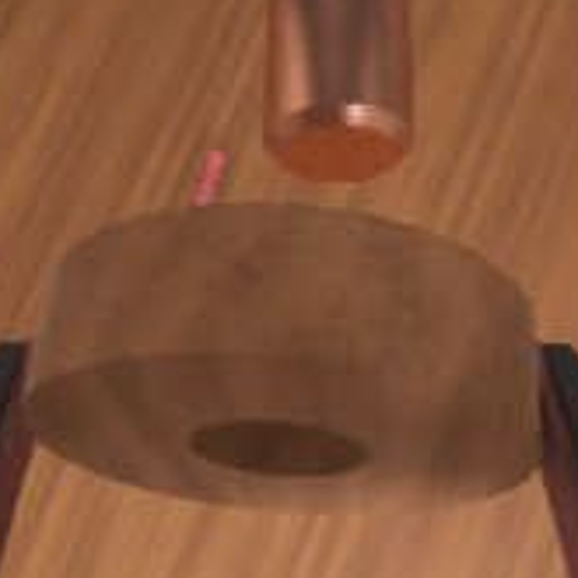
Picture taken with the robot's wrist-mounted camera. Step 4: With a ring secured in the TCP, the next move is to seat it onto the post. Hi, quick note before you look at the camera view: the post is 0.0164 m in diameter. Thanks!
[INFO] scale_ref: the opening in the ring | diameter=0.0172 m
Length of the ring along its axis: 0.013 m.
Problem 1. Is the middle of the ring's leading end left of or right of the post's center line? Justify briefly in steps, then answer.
Leading end at (289, 323), post at (338, 155)
Gap along the axis ≈ 18.2 mm
Pushed straight on, it lands at (293, 162)
Its miss has a component of 44.9 px left
Scale that way ≈ 9.31 px/mm
Offset = 44.9 / 9.31 = 4.8 mm
Answer: left
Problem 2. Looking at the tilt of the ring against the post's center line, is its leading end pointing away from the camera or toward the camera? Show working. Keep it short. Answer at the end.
If it were straight, the ring would be seen about 72° from end-on
It's seen about 66° from end-on
Its tail end leans 72 - 66 = 6° toward the camera, so its leading end points away from the camera
Answer: away
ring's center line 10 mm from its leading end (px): (281, 419)
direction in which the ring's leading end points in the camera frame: [0.08, -0.86, 0.51]
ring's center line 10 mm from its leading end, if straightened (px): (287, 423)
